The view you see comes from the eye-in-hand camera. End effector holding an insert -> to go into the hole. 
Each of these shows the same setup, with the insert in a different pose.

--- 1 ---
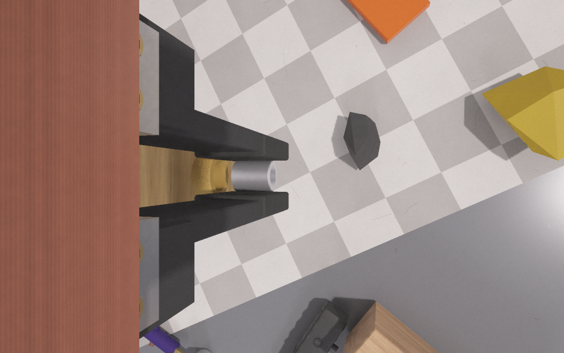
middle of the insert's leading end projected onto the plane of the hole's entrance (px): (219, 176)
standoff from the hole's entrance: 7.9 mm

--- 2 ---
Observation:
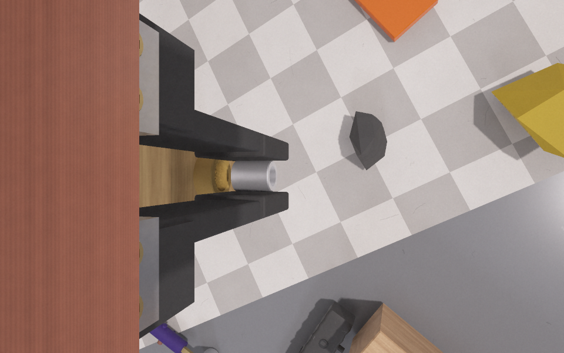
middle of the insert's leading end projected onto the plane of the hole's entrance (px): (221, 176)
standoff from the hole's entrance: 7.1 mm

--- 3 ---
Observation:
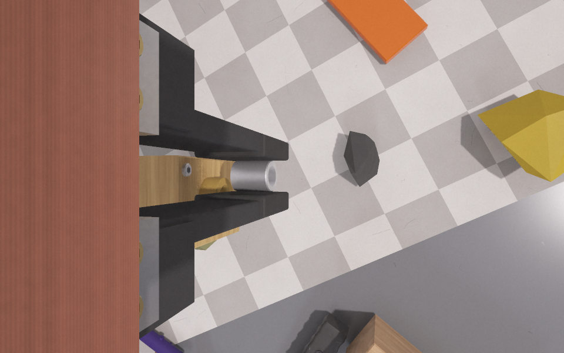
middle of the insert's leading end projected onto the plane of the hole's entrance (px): (219, 176)
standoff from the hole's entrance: 8.2 mm

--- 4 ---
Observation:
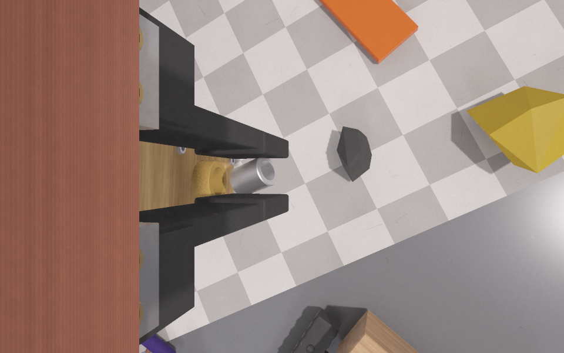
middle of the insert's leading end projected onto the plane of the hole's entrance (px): (212, 181)
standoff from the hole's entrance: 13.3 mm

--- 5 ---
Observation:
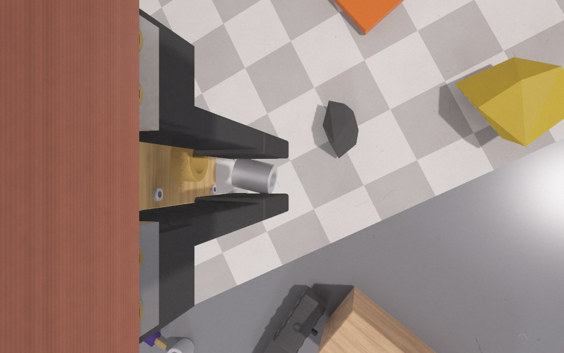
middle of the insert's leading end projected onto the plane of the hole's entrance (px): (199, 172)
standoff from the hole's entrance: 17.1 mm

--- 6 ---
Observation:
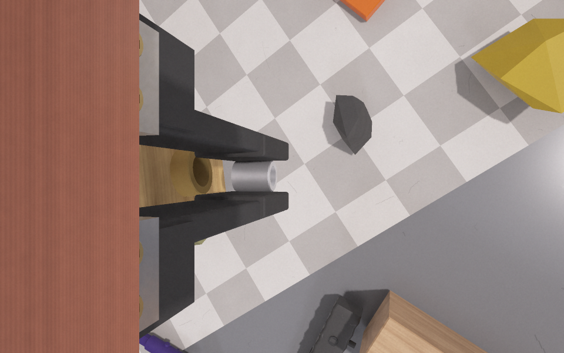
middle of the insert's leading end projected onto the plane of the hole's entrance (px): (213, 179)
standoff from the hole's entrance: 11.1 mm

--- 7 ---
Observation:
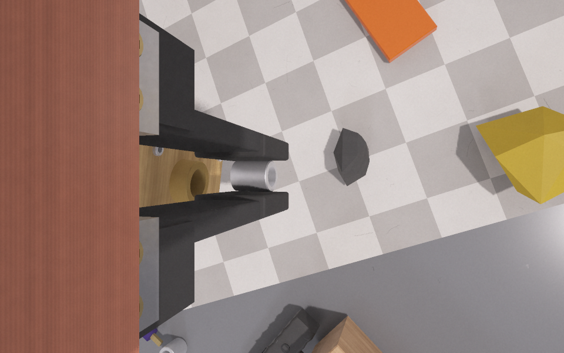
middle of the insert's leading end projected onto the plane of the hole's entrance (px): (199, 170)
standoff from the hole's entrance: 18.0 mm

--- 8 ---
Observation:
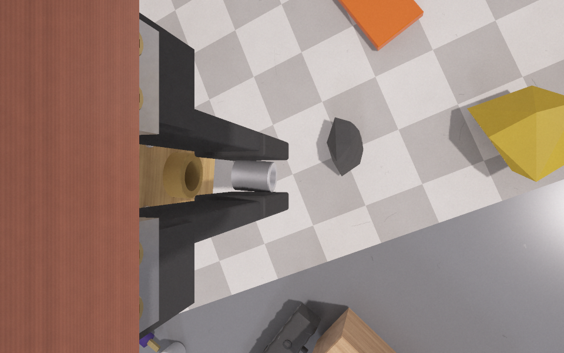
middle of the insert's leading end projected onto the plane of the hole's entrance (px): (196, 171)
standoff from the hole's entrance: 18.6 mm
